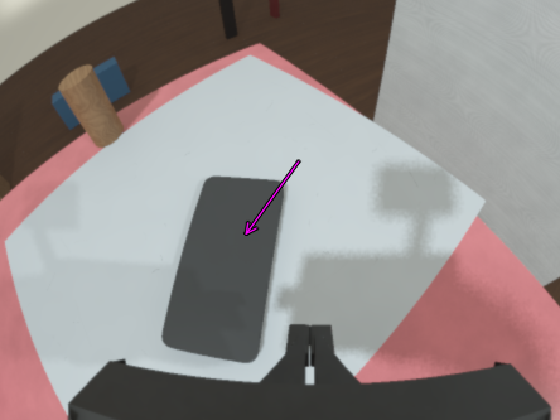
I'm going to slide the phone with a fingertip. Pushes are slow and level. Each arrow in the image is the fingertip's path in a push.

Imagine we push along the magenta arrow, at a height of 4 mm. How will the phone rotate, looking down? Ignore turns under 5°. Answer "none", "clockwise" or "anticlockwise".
none

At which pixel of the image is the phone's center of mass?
(225, 259)

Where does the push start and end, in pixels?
From (298, 161) to (246, 233)
